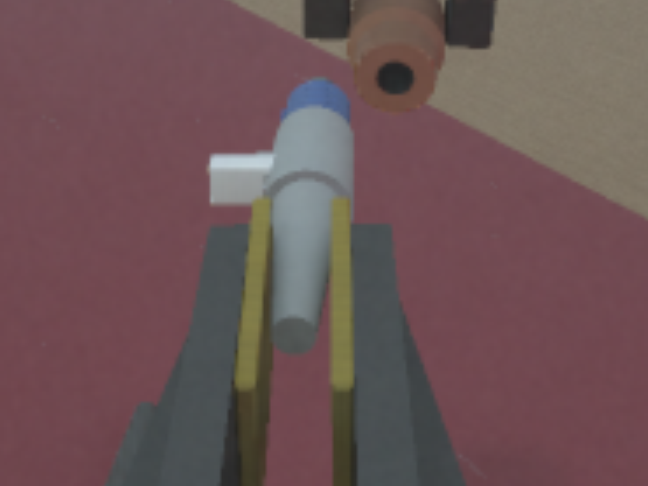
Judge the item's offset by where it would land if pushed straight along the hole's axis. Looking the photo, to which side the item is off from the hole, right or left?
Left

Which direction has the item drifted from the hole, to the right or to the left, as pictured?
It has drifted to the left.

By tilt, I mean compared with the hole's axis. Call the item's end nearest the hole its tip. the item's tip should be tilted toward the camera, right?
yes

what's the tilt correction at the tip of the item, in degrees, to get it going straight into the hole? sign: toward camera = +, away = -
+5°

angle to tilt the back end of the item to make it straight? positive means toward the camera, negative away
-5°
